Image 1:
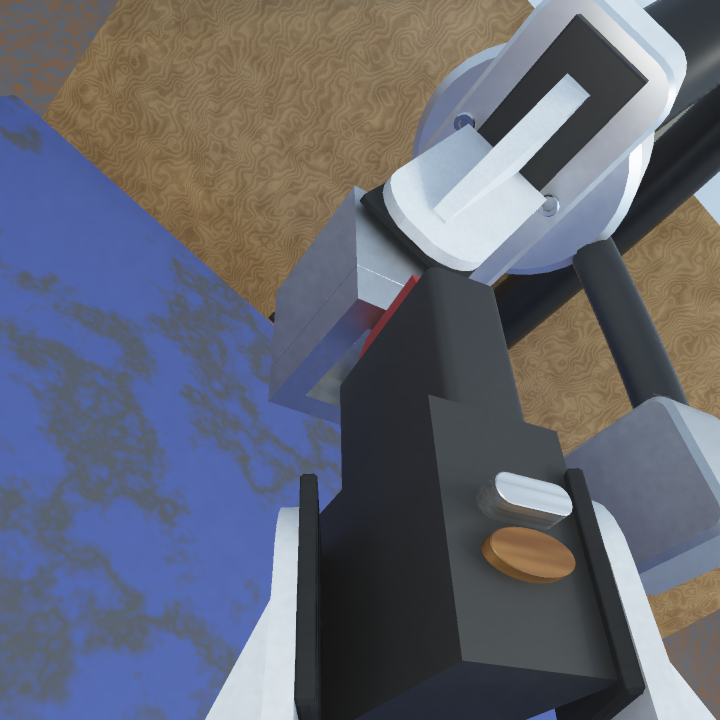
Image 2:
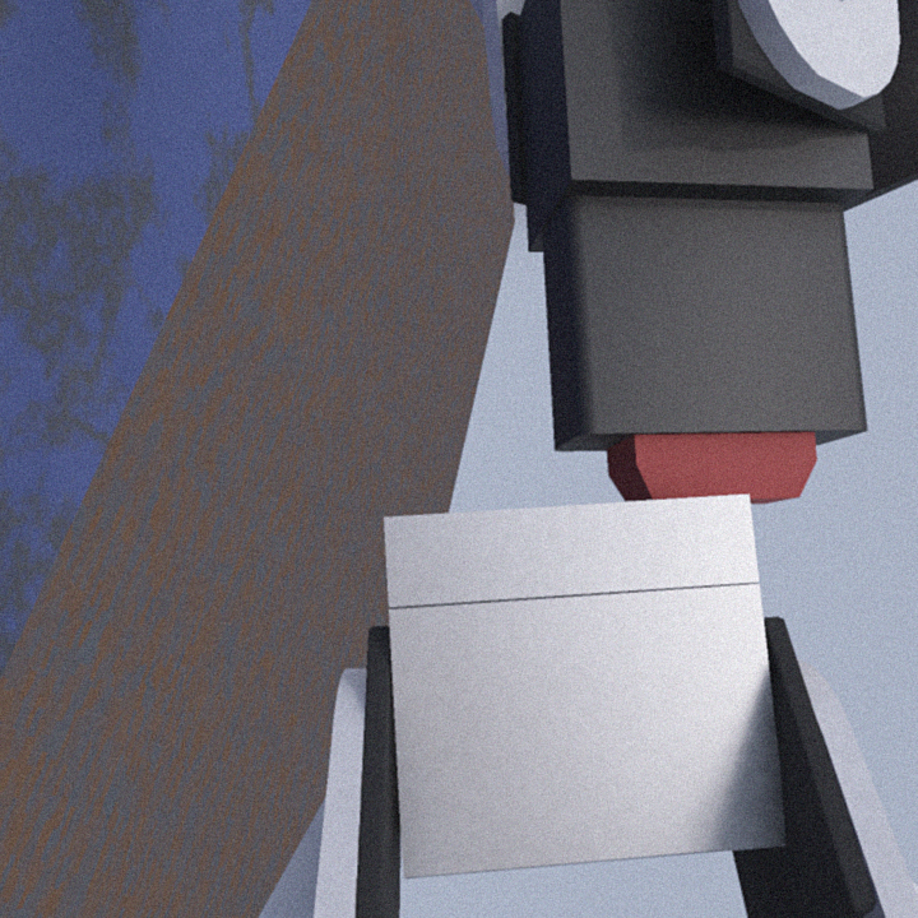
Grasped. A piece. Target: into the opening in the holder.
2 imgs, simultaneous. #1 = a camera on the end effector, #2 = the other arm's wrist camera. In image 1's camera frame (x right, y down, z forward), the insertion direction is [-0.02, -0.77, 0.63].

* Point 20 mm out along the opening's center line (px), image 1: (365, 486)
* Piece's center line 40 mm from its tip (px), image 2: (678, 94)
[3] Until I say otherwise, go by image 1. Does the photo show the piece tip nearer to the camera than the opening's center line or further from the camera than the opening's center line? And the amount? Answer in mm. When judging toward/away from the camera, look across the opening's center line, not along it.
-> Nearer, 14 mm
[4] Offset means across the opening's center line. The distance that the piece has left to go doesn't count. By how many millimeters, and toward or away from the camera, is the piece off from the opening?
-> 14 mm toward the camera.
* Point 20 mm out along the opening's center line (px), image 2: (531, 295)
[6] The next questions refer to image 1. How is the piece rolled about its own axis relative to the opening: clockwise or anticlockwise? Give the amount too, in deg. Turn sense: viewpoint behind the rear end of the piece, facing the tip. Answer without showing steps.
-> Anticlockwise, 6°
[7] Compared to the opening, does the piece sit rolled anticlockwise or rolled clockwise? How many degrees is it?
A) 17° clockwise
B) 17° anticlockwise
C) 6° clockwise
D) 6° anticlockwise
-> D
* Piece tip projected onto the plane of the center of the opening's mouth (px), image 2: (712, 506)
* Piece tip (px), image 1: (407, 313)
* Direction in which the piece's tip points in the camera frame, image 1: [-0.04, -0.76, 0.65]
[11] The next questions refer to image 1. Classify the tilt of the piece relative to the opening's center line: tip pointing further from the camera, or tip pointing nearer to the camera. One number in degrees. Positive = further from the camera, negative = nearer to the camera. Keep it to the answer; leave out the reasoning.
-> 1
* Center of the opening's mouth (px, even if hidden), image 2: (549, 515)
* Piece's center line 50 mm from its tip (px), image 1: (451, 693)
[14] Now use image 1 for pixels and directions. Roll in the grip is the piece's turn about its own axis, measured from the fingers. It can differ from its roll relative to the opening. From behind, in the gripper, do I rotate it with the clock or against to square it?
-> against
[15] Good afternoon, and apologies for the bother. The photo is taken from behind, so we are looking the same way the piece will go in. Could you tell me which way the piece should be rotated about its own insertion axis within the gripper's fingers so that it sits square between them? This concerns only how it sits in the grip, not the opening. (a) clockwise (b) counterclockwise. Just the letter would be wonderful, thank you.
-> b
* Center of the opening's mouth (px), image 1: (362, 374)
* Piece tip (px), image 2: (712, 502)
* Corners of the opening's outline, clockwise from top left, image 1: (368, 328), (423, 350), (357, 412), (305, 395)
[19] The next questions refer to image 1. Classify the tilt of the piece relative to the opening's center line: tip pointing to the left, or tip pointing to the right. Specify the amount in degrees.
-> Left, 1°
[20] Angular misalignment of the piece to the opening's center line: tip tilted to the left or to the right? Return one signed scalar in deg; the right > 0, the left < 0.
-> -1
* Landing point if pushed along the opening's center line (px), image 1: (407, 312)
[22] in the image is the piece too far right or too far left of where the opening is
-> too far right
